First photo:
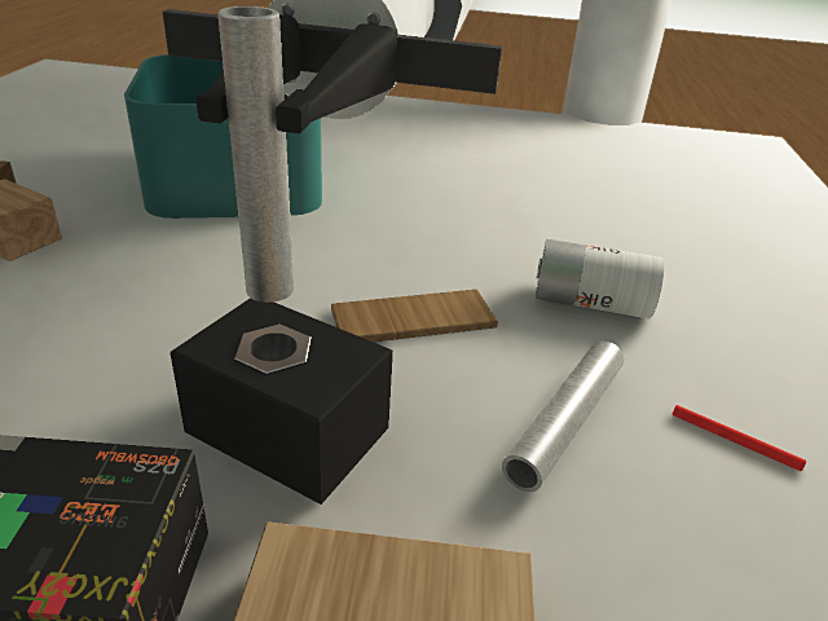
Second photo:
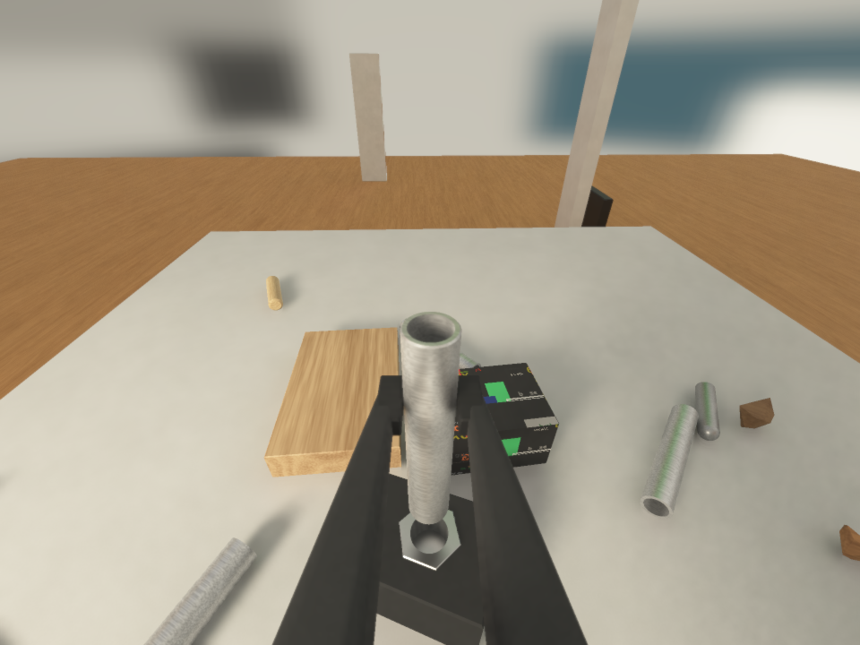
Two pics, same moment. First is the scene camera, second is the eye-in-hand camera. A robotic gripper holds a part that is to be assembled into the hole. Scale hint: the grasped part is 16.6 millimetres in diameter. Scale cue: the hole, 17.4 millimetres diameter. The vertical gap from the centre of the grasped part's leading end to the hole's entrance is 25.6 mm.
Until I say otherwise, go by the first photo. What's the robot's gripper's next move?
It's lined up and straight, so guide it straight in.
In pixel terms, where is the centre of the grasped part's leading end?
(270, 289)
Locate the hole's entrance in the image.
(273, 346)
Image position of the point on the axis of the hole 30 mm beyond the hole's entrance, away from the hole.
(268, 278)
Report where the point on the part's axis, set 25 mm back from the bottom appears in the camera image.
(265, 225)
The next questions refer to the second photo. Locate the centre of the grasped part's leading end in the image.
(428, 503)
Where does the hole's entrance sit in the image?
(429, 532)
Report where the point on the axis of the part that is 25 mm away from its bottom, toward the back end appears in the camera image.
(429, 468)
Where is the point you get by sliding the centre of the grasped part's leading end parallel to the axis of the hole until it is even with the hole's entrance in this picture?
(428, 532)
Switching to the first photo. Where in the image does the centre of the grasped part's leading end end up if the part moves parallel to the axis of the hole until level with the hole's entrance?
(274, 346)
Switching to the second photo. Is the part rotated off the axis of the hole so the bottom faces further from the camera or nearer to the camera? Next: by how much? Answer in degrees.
0°
